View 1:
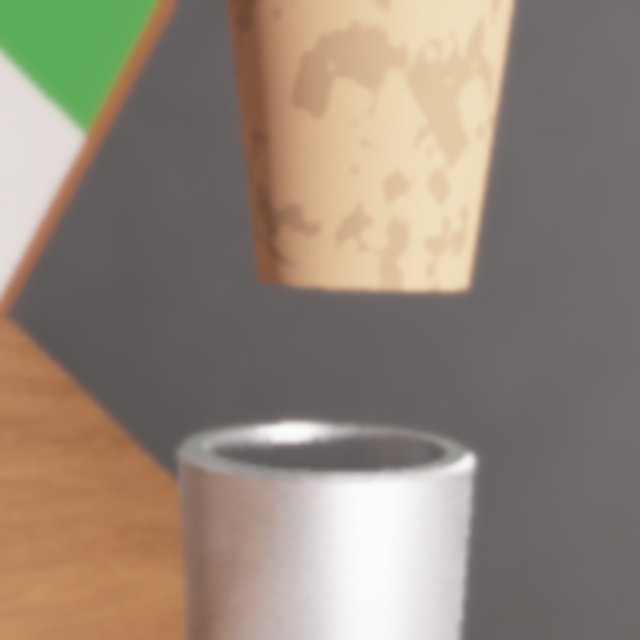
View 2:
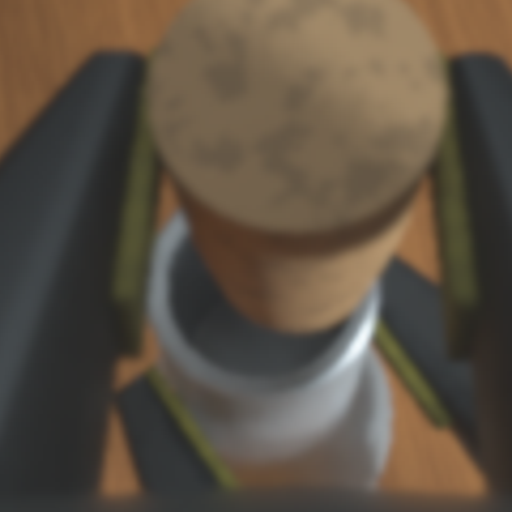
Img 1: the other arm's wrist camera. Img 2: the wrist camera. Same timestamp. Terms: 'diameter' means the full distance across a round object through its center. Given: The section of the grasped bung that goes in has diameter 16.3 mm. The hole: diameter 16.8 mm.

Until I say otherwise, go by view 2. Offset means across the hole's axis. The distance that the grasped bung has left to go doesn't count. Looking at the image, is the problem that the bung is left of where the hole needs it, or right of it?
It's right of it.

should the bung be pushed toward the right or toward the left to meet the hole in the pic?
toward the left

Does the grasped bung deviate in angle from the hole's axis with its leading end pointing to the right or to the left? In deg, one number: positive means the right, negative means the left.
0.5
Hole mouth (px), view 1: (326,446)
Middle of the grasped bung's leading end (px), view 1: (362,283)
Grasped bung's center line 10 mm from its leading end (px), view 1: (367,93)
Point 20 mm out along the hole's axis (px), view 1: (332,100)
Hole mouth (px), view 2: (261,282)
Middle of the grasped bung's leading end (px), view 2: (295,251)
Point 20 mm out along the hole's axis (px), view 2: (258,207)
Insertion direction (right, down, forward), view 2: [-0.03, 0.35, 0.94]
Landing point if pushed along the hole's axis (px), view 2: (294,286)
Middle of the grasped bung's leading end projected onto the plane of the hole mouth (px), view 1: (357,453)

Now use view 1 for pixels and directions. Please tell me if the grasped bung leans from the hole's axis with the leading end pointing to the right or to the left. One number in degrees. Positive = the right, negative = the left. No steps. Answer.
0.4
